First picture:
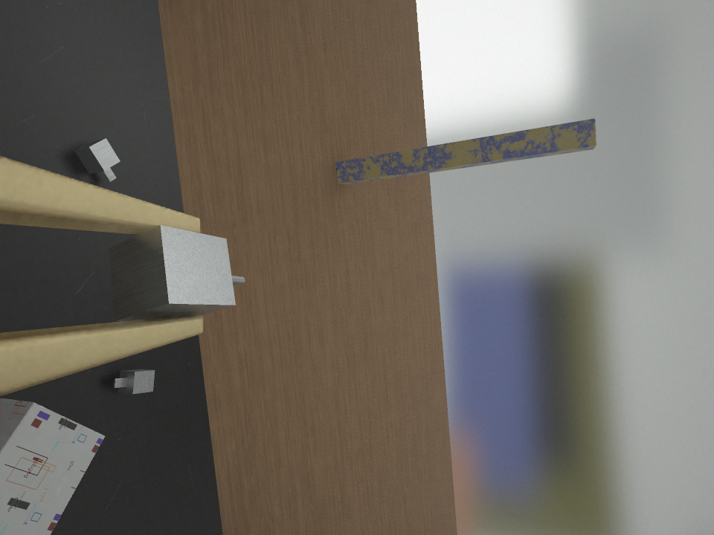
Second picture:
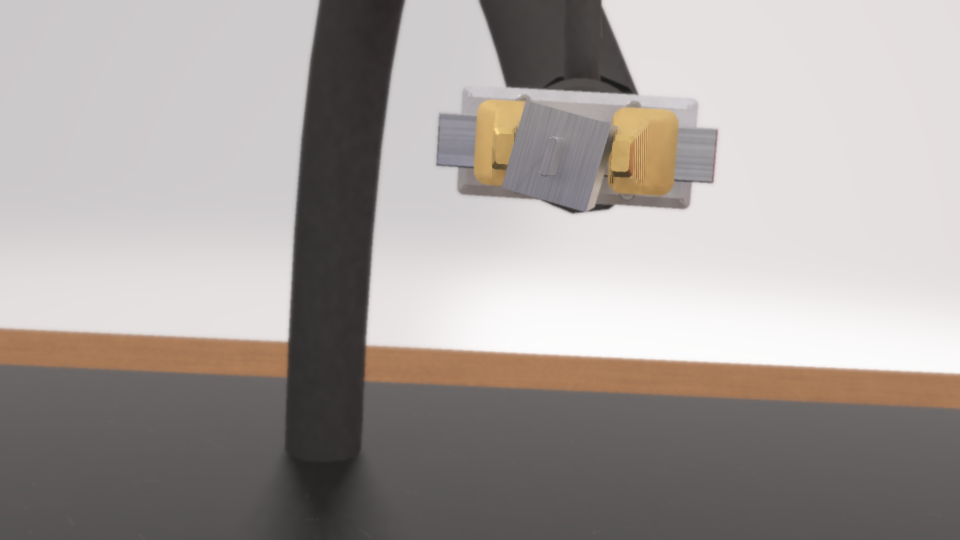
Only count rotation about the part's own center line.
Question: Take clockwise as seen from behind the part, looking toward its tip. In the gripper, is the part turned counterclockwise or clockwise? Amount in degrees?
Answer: 12° counterclockwise

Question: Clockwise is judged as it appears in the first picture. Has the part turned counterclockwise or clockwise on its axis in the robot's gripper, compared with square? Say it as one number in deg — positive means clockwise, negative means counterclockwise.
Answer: -12
